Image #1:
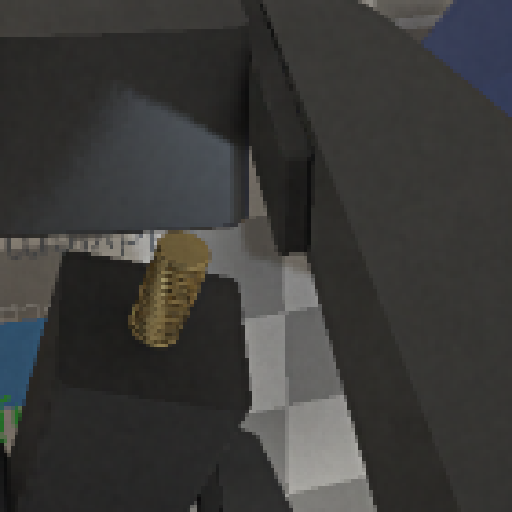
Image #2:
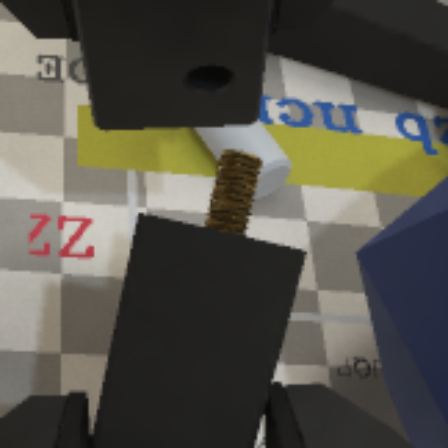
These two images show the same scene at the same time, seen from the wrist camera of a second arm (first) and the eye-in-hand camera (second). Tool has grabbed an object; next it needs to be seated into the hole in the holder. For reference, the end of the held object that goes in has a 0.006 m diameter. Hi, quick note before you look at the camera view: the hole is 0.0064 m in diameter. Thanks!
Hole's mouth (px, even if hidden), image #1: [146, 135]
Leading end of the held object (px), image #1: [185, 248]
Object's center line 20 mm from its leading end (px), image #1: [136, 372]
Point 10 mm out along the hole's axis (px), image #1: [148, 223]
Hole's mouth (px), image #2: [209, 80]
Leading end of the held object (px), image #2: [242, 156]
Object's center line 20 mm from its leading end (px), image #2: [208, 301]
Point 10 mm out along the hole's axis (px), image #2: [213, 141]
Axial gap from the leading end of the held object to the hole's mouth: 0.013 m
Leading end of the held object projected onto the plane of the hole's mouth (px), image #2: [235, 76]
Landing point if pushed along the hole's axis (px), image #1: [183, 136]
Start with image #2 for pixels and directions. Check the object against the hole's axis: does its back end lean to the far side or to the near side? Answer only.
Far side
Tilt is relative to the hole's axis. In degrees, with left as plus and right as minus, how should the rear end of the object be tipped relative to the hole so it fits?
-16°
